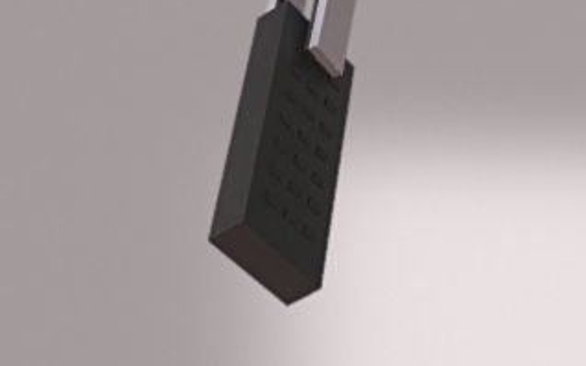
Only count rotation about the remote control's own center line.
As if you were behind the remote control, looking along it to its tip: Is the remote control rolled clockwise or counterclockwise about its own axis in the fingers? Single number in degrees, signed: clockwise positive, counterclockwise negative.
6
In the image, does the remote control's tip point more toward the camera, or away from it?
toward
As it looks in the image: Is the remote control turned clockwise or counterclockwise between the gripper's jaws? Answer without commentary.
counterclockwise
